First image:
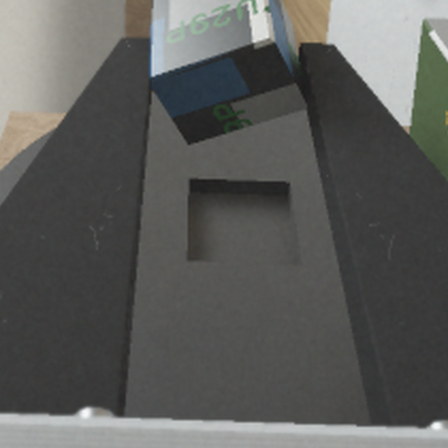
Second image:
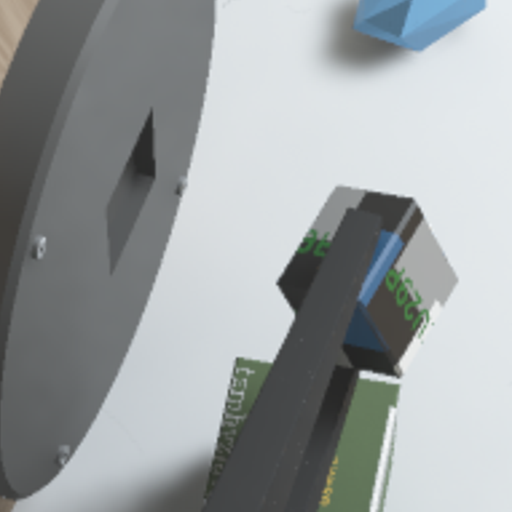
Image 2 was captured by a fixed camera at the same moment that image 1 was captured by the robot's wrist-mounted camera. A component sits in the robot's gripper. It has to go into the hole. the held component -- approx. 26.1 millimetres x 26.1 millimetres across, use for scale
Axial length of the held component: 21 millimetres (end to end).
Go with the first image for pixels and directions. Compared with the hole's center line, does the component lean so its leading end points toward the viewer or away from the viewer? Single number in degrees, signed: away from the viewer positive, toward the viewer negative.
12
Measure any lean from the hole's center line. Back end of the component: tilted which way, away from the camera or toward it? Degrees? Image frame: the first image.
Toward the camera, 12°
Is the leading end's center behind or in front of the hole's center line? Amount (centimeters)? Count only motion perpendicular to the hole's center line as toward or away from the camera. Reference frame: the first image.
In front, 0.6 cm
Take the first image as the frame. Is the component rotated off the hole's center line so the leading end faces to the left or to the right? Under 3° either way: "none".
Right
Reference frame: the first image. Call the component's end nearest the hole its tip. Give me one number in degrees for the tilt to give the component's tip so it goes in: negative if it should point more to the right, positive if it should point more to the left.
+24°
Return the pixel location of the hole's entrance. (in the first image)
[241, 219]
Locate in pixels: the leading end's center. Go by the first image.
[243, 83]
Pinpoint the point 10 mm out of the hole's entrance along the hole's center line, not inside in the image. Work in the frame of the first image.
[244, 188]
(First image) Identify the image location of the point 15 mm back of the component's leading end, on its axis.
[217, 35]
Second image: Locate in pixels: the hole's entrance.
[131, 192]
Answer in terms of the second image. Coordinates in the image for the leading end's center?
[327, 273]
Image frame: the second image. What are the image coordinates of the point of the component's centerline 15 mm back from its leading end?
[387, 285]
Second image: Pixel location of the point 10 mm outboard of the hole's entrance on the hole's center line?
[176, 206]
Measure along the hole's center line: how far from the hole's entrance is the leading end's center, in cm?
4.5 cm
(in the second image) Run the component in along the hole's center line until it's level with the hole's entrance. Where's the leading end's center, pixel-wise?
[120, 209]
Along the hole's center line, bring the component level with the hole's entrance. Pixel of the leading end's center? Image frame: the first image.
[232, 238]
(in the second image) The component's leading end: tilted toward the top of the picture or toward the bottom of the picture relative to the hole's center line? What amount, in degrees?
Down, 5°
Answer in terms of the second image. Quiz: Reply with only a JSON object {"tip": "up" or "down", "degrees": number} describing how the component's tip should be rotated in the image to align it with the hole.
{"tip": "up", "degrees": 5}
